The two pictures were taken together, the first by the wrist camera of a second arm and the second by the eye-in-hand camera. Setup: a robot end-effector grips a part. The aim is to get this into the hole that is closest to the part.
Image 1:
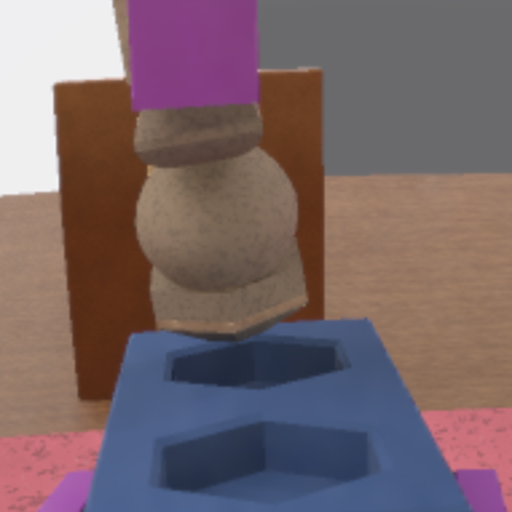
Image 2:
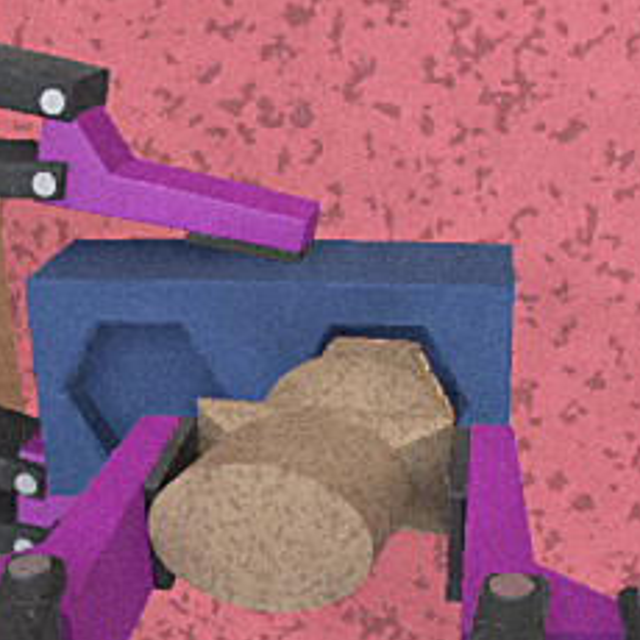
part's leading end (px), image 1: (236, 328)
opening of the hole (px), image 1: (255, 359)
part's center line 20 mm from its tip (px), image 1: (215, 207)
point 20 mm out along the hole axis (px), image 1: (249, 232)
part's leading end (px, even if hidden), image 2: (383, 398)
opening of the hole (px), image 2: (376, 401)
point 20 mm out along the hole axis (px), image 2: (365, 450)
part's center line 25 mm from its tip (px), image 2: (343, 442)
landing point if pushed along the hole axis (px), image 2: (386, 387)
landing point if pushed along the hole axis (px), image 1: (238, 357)
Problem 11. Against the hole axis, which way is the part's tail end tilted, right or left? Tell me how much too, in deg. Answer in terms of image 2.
left, 10°
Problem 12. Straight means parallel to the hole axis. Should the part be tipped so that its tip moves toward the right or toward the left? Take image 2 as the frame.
Its tip should move toward the left.
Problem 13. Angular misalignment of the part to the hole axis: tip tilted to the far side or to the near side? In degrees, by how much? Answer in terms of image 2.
far side, 4°
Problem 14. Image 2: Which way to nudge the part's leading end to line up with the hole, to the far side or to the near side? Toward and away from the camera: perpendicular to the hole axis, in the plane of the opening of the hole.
far side
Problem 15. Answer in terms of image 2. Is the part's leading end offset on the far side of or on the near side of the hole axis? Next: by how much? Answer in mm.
near side, 3 mm
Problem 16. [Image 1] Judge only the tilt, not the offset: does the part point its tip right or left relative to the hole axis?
right
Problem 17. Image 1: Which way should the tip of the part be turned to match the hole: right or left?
Left
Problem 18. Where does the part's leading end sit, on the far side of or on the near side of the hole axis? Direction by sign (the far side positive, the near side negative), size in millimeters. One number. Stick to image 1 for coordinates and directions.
2
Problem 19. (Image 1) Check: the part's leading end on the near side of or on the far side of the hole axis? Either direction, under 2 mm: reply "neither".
neither
